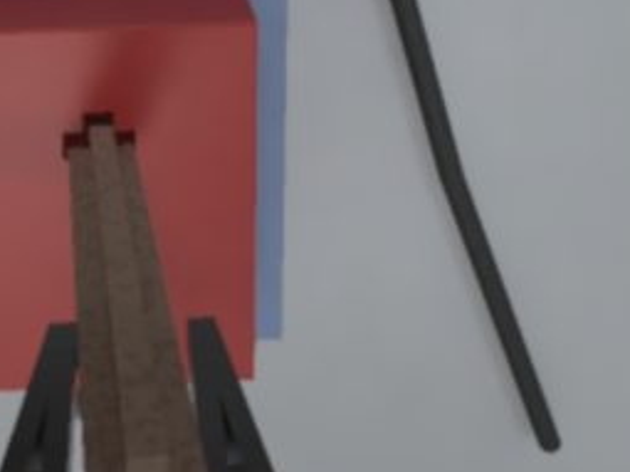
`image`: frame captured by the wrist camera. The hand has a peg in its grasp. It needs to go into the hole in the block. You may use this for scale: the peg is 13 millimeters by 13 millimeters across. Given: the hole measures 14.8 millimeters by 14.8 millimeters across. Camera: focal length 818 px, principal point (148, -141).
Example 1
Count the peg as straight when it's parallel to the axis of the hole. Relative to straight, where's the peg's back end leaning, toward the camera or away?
It's leaning toward the camera.
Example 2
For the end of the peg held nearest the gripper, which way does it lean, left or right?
right
